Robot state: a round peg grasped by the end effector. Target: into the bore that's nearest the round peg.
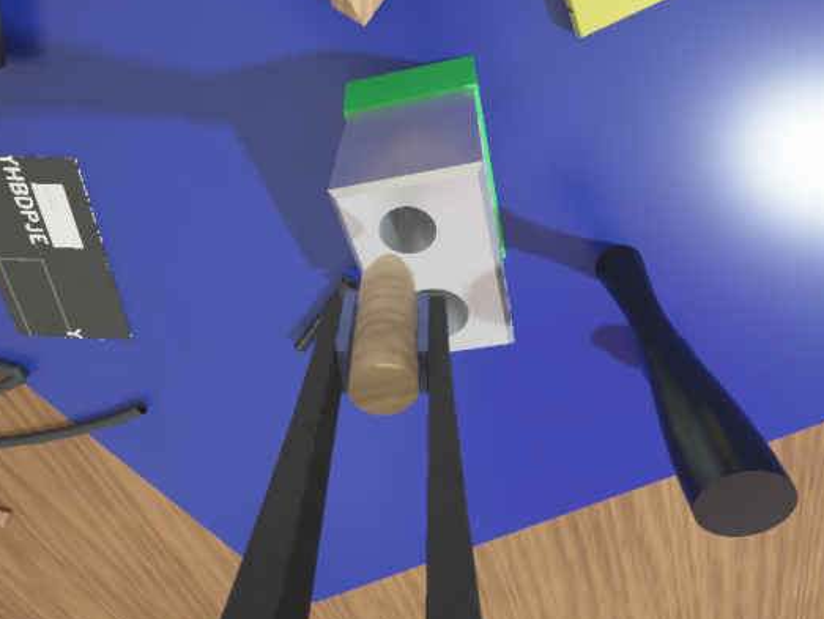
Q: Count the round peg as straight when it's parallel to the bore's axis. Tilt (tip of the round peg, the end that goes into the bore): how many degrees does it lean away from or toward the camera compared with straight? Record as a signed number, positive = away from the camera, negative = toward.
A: 9°
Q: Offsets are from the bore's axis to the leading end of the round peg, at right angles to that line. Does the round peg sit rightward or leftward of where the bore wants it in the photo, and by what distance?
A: Leftward, 4 mm
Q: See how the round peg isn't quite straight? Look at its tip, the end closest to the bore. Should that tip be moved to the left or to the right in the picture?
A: Right
